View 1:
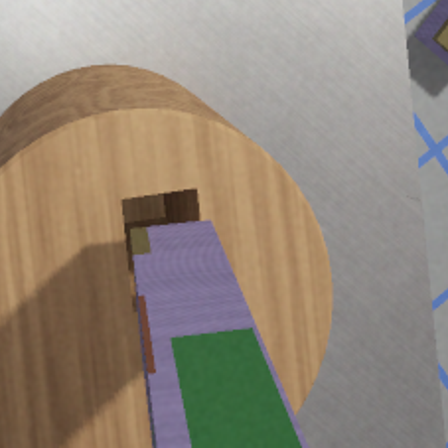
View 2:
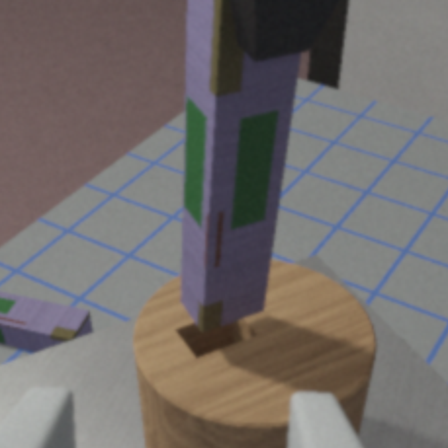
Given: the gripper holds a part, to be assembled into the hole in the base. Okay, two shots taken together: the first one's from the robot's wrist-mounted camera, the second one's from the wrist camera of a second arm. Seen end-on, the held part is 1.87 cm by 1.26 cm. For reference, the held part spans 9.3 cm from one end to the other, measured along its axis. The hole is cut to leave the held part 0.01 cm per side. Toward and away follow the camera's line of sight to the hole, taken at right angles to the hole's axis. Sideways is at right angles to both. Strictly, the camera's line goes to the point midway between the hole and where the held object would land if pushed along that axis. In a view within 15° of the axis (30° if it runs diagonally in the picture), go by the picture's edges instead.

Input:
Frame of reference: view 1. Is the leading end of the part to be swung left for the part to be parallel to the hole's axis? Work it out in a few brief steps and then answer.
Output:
Leading end at (175, 283)
30 mm back along its center line: (205, 405)
If it were straight, that would be at (226, 396)
The difference has a component of 22.6 px left
At about 8.94 px/mm, that's 22.6 / 8.94 = 2.5 mm
Its back end leans asin(2.5 / 30) = 5° that way, so its leading end points right
Answer: yes

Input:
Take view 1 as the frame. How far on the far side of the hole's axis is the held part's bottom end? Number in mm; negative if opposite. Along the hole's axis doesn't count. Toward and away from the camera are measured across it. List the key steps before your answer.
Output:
View 1: leading end at (175, 283), hole at (165, 249)
View 2: leading end at (222, 306), hole at (216, 332)
Let g be the gap along the axis, d the offset away from view 1's camera, and s the offset to the right in view 1
s ≈ -0.7 mm
In view 1 it looks 5.1 mm out along the axis: 0.4 g + 0.92 d + 0.01 s = 5.1
In view 2 it looks 7.0 mm out along the axis: 0.73 g + 0.5 d + 0.47 s = 7.0
Solving: g = 8.9 mm, d = 1.7 mm
Answer: 1.7
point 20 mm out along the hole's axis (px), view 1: (190, 304)
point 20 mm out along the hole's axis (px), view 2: (215, 275)
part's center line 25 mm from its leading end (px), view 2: (228, 233)
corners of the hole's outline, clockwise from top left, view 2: (174, 329), (234, 307), (257, 335), (196, 358)
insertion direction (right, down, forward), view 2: [-0.03, 0.68, 0.73]
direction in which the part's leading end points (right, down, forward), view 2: [-0.09, 0.63, 0.77]
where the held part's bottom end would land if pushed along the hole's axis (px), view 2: (222, 330)
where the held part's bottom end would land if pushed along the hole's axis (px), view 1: (165, 260)

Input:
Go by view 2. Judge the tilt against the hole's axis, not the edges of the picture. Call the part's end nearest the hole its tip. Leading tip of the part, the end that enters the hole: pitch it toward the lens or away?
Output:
Toward the lens

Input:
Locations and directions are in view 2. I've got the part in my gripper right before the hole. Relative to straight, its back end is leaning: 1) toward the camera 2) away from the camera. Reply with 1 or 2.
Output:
1

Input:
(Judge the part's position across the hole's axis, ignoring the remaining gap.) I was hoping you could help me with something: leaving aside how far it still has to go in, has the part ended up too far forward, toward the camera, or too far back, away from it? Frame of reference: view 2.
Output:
back

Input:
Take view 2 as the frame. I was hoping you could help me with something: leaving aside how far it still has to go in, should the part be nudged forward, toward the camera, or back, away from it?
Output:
forward
